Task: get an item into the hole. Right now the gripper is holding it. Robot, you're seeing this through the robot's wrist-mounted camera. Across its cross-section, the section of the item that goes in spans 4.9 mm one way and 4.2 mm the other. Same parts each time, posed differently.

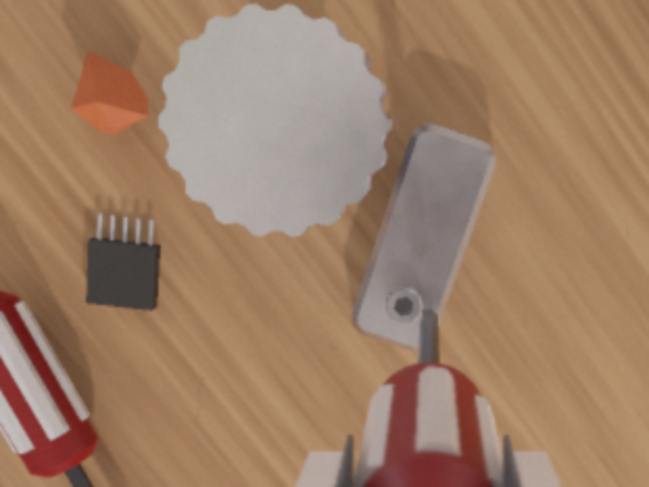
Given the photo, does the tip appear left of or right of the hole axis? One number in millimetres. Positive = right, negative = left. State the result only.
6.8
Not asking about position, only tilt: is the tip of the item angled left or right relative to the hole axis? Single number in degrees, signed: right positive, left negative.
0

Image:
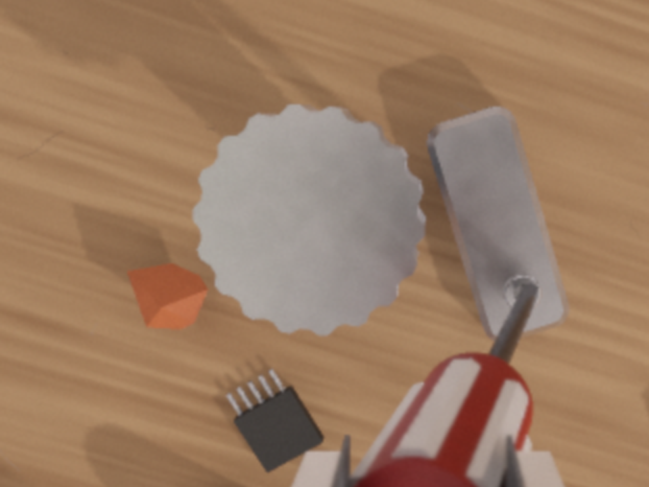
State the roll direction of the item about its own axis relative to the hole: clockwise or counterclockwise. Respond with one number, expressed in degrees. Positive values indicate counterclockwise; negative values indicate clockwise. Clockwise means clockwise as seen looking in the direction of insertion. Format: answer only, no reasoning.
-20
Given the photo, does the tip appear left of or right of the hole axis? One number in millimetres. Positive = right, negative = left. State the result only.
1.8
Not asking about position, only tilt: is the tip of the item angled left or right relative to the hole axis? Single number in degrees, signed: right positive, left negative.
13

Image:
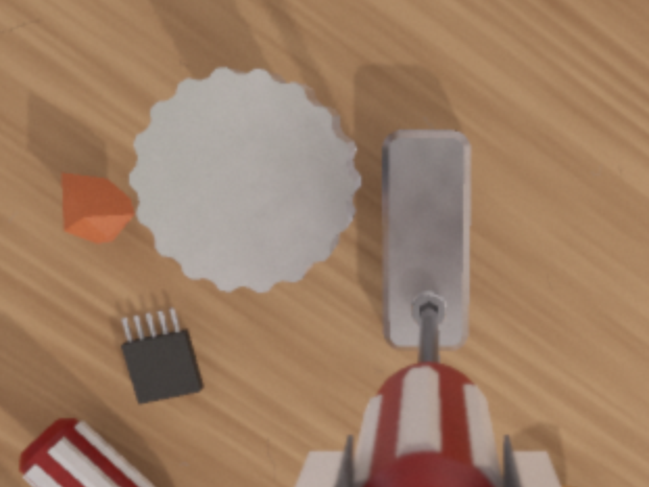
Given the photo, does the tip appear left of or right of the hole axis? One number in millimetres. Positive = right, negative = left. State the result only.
0.0
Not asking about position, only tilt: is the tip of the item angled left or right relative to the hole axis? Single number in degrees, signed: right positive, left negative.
0

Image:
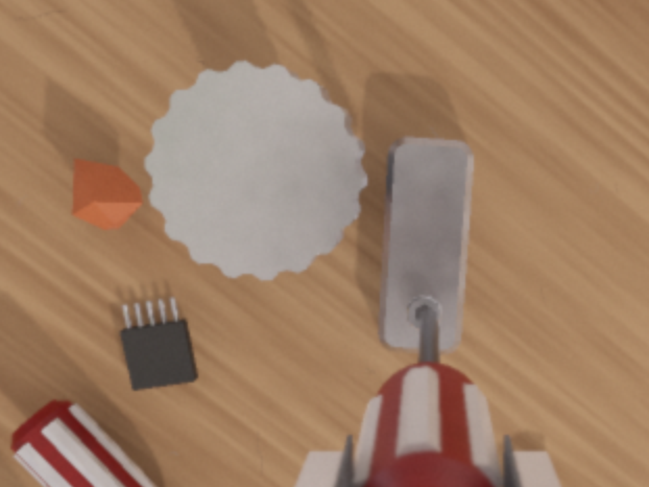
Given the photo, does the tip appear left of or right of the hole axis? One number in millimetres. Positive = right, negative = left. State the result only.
1.3
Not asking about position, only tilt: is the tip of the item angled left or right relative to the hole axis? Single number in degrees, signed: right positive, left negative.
0

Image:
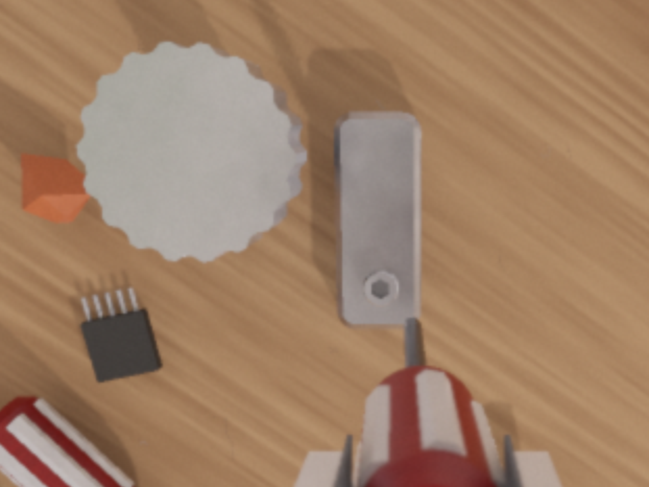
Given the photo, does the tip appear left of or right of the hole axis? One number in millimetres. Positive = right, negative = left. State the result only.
9.0
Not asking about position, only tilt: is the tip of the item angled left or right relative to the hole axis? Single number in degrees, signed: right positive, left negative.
-2

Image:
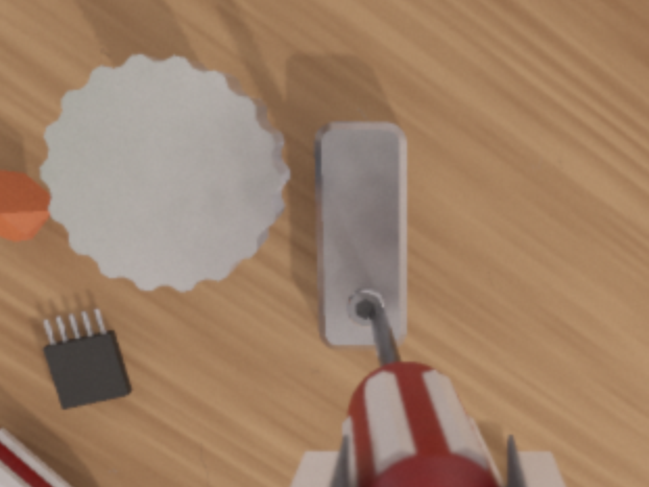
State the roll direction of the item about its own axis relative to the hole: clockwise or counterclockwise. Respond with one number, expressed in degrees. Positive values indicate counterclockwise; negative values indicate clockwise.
22
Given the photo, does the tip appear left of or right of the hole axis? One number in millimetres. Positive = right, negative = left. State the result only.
3.2
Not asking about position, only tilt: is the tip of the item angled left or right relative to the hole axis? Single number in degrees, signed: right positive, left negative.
-4

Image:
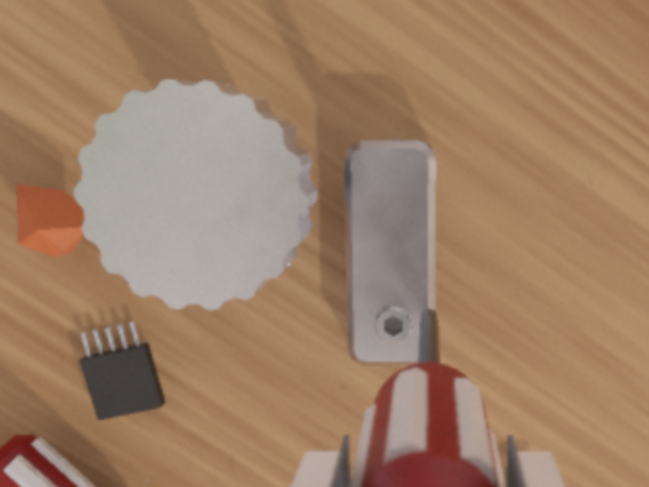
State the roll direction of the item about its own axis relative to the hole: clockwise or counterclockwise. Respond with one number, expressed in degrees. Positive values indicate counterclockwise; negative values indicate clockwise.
11
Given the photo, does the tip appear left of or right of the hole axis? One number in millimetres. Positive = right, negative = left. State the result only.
9.5
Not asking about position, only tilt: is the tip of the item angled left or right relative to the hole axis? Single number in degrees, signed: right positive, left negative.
0

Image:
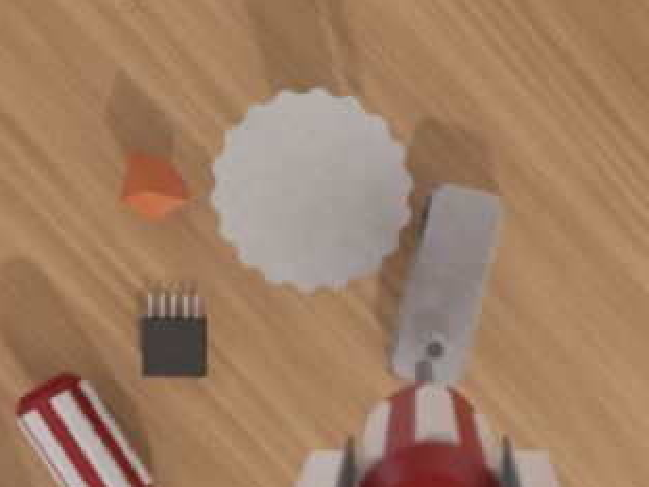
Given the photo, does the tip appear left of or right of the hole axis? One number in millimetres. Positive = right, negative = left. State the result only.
-3.7
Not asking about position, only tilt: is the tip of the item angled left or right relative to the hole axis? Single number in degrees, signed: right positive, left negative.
0
